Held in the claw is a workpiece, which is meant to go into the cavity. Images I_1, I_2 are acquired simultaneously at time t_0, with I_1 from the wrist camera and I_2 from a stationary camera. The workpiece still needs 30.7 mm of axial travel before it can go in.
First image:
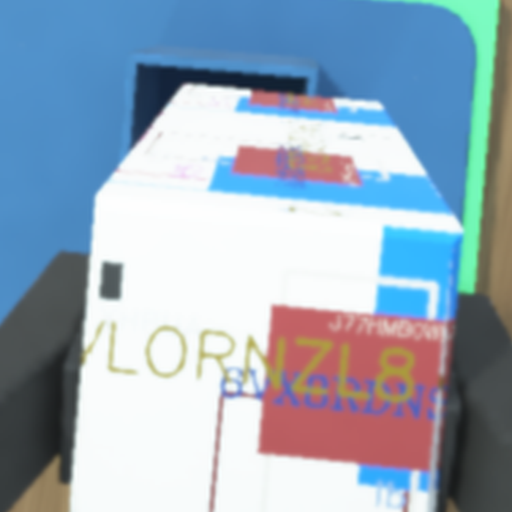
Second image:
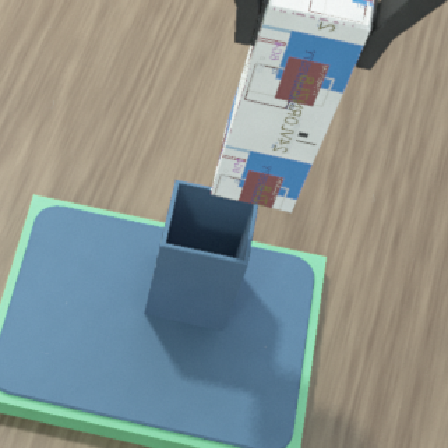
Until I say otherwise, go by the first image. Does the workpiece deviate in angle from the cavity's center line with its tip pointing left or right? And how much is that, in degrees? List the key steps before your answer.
Tip at (273, 189)
50 mm back along its center line: (268, 279)
If it were straight, that would be at (265, 258)
The difference has a component of 2.7 px right
At about 9.4 px/mm, that's 2.7 / 9.4 = 0.3 mm
Its tail end leans asin(0.3 / 50) = 0° that way
Answer: 0 deg
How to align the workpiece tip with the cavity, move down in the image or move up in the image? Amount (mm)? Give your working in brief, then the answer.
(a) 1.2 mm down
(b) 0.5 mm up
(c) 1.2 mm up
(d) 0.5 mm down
Tip at (273, 189), cavity at (215, 156)
Gap along the axis ≈ 30.7 mm
Pushed straight in, it lands at (275, 163)
Its miss has a component of 6.7 px down in the image
Scale that way ≈ 5.8 px/mm
Offset = 6.7 / 5.8 = 1.2 mm
Answer: c
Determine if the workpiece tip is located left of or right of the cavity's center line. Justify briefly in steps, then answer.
Tip at (273, 189), cavity at (215, 156)
Gap along the axis ≈ 30.7 mm
Pushed straight in, it lands at (275, 163)
Its miss has a component of 60.4 px right
Scale that way ≈ 5.77 px/mm
Offset = 60.4 / 5.77 = 10.5 mm
Answer: right
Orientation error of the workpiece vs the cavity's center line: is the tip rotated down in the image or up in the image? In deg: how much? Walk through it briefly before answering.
Tip at (273, 189)
50 mm back along its center line: (268, 279)
If it were straight, that would be at (265, 258)
The difference has a component of 20.4 px down in the image
At about 9.42 px/mm, that's 20.4 / 9.42 = 2.2 mm
Its tail end leans asin(2.2 / 50) = 3° that way, so its tip points up in the image
Answer: 3 deg up
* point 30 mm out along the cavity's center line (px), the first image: (202, 181)
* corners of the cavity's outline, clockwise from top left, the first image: (136, 63), (308, 77), (294, 250), (122, 235)
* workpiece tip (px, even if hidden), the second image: (256, 172)
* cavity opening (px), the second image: (211, 220)
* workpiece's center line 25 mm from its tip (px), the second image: (274, 125)
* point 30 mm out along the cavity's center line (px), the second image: (227, 167)
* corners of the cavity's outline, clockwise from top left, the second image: (179, 182), (255, 198), (244, 260), (165, 243)
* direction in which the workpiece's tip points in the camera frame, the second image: [-0.03, 0.42, 0.91]
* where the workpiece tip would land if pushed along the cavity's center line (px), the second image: (238, 227)
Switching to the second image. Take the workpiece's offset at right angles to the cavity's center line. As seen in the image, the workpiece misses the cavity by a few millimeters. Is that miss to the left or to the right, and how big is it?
To the right, 10.5 mm
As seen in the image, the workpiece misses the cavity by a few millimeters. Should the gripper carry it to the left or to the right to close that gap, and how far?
To the left, 10.5 mm
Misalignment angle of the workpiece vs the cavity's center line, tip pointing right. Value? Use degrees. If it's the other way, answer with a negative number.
-1
